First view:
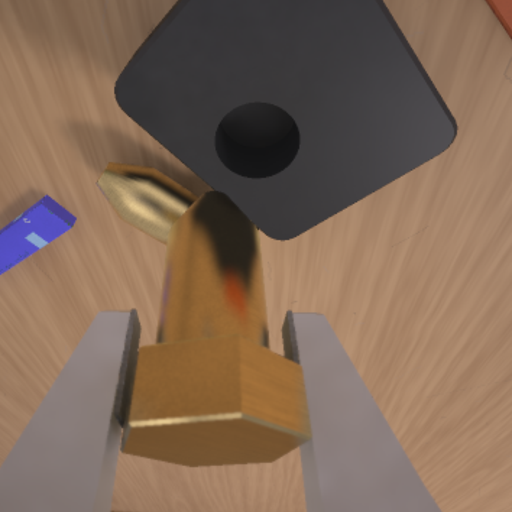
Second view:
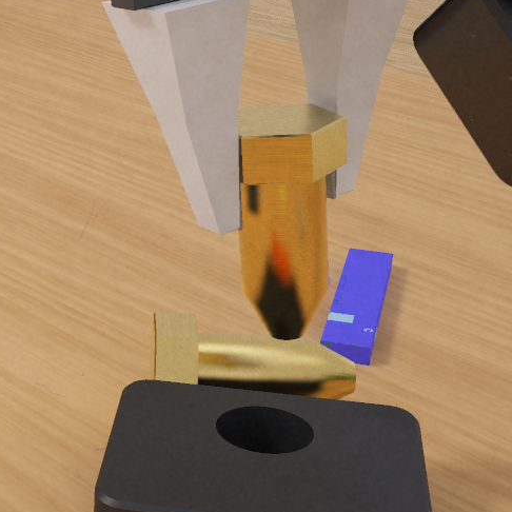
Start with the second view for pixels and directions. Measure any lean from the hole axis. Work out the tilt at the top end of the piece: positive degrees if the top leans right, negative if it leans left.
-6.6°
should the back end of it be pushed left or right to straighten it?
right
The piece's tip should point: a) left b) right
a
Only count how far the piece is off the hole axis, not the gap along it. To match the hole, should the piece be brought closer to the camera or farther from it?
Closer
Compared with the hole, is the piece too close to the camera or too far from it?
Too far
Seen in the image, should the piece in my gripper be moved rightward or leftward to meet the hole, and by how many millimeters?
Leftward, 3.8 mm
